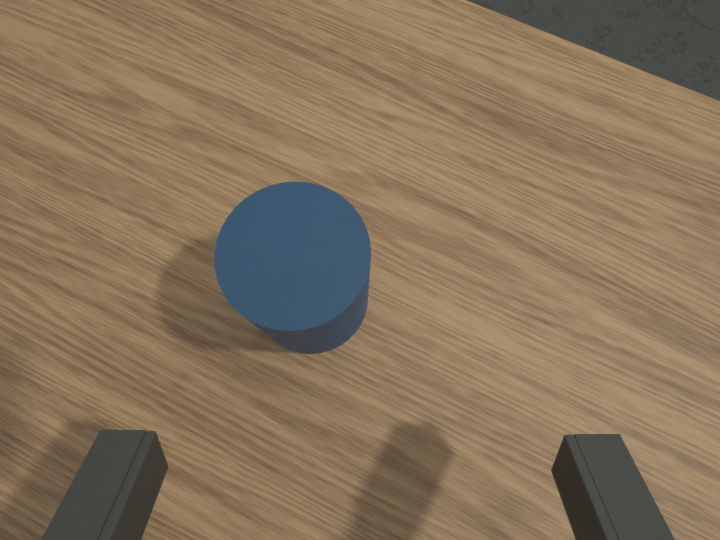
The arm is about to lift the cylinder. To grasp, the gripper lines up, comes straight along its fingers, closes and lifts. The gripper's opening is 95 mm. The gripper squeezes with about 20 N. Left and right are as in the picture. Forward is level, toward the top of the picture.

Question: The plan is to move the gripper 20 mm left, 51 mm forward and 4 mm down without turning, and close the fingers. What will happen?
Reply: It's held firmly, and lifts cleanly.
